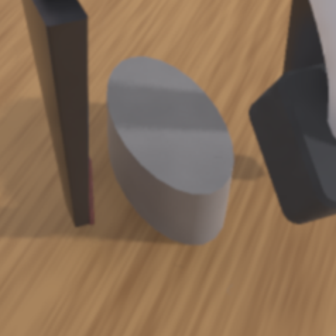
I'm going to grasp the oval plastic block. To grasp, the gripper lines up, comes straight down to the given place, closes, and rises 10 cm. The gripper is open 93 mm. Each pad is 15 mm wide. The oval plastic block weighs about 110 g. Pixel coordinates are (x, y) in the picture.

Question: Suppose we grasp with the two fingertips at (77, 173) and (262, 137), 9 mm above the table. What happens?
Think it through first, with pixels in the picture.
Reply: Way in: clear.
The fingers overlap it by 23 mm from their tips.
Width at the pads: 48 mm
Once gripped, the pads press on it head-on.
Weight: about 110 g
Center of mass: (165, 144), 1 mm horizontally from the middle of where it's gripped
The pads can hold that.
Answer: It's held firmly, and lifts cleanly.
